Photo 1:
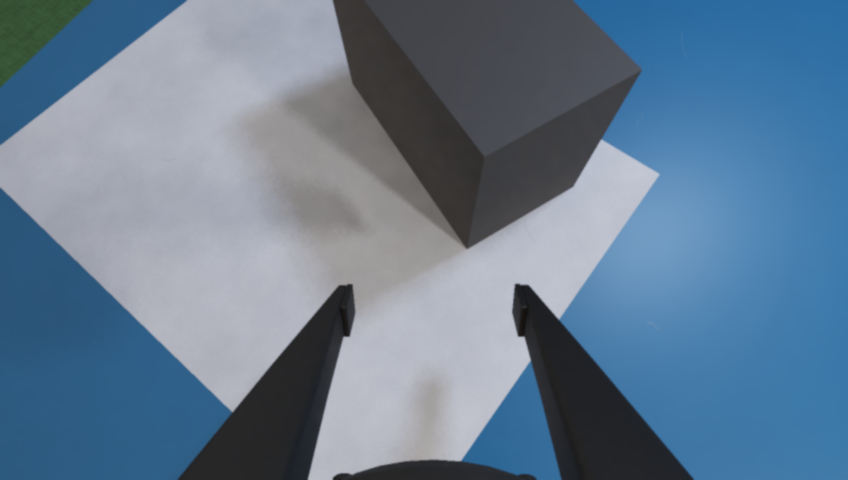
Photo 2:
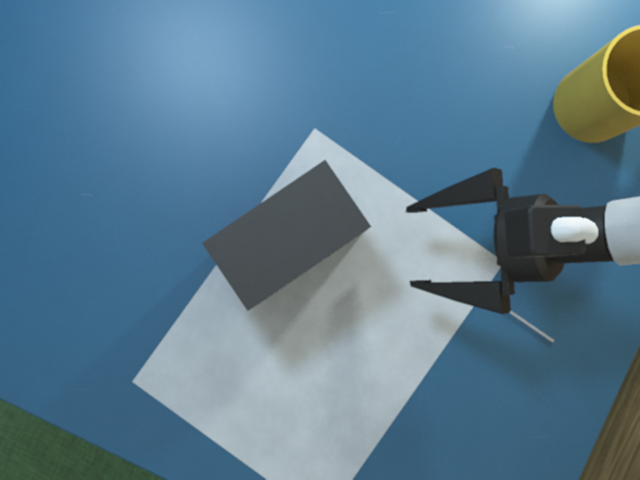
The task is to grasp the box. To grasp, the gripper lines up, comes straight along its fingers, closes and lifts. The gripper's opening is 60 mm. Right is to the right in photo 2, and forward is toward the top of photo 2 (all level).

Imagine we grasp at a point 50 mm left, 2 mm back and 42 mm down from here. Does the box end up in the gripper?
No.
